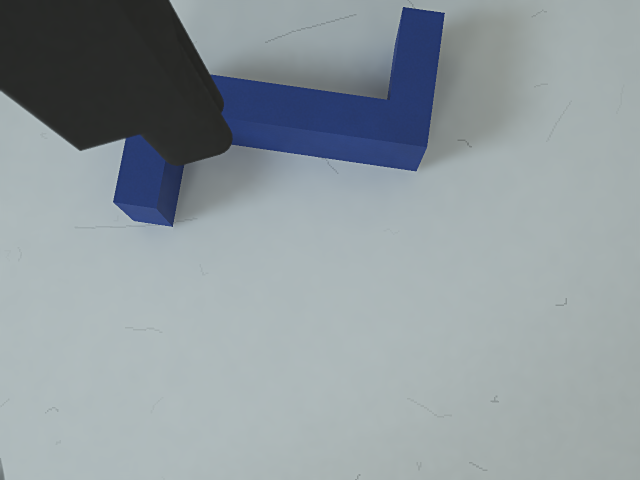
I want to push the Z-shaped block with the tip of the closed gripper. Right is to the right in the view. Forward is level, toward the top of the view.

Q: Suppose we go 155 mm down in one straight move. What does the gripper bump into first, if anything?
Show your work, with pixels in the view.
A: Path of the gripper's tip: (194, 129) to (253, 252)
Height above the table: 164 mm to 9 mm
Nothing is in the way.
Answer: Nothing
